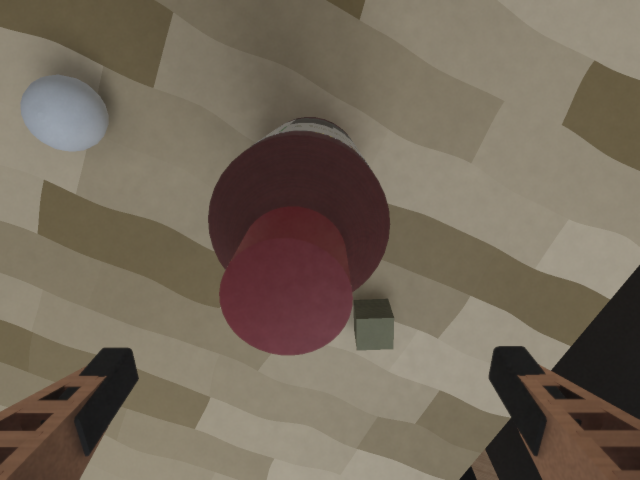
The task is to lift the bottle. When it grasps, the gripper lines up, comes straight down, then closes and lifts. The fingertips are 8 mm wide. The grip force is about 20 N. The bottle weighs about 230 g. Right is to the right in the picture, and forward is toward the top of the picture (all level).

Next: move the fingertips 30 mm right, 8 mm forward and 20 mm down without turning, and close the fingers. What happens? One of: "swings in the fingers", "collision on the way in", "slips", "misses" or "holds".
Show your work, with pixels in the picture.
Open fingertips: (265, 297) and (568, 295)
Their height above the table: 124 mm
Way in: a finger hits the bottle at (242, 339).
Answer: collision on the way in

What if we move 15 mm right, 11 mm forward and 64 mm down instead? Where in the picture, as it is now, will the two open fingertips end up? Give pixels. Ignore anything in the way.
(242, 236) and (464, 234)

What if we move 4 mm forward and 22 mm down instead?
(167, 306) and (461, 304)

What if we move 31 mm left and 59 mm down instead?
(128, 265) and (350, 264)

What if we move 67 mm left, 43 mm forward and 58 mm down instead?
(5, 157) and (253, 155)

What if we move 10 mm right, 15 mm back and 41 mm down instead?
(223, 322) and (465, 321)

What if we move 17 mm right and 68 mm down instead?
(250, 256) and (462, 255)
